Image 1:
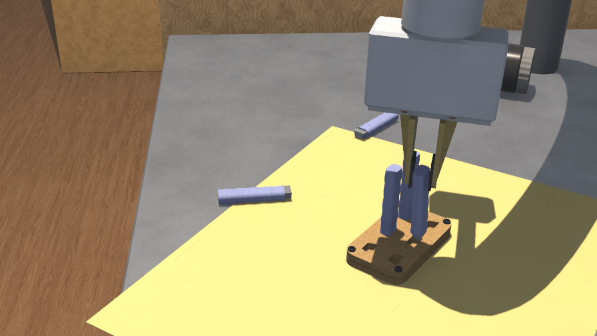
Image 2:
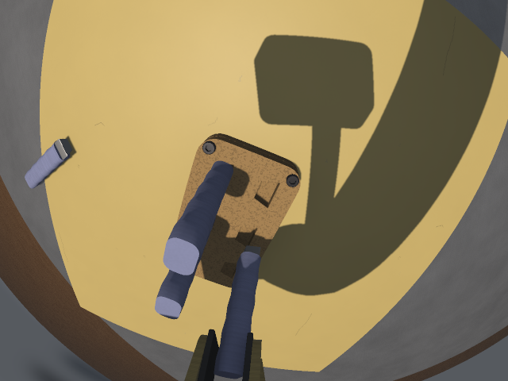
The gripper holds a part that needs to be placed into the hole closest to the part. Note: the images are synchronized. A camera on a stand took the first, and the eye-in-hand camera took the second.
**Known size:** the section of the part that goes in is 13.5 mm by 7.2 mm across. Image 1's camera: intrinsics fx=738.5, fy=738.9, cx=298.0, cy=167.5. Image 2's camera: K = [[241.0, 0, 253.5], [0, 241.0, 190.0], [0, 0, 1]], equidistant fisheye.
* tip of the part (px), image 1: (418, 235)
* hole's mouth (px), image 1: (413, 240)
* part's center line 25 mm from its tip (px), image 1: (419, 212)
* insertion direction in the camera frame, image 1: [-0.02, 0.87, 0.50]
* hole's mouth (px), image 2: (245, 236)
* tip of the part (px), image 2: (250, 252)
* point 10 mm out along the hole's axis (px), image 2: (243, 247)
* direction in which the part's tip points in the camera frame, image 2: [0.12, -0.57, 0.81]
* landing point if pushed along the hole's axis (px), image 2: (251, 242)
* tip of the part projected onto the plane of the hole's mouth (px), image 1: (417, 244)
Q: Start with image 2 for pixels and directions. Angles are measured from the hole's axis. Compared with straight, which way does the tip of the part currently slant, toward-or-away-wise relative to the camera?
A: Toward the camera
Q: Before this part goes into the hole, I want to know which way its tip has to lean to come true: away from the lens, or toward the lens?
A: Away from the lens
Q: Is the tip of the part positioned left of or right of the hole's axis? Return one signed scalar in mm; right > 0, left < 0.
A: 4
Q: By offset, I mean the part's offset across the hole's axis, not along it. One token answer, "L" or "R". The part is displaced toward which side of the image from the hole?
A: R
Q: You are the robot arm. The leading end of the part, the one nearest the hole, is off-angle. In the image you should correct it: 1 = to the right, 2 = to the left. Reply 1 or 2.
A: 2
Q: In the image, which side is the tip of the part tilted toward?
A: Right
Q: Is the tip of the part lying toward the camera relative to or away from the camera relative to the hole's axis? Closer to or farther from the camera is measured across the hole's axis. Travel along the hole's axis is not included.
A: away
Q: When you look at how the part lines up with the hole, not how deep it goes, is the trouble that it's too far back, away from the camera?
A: Yes
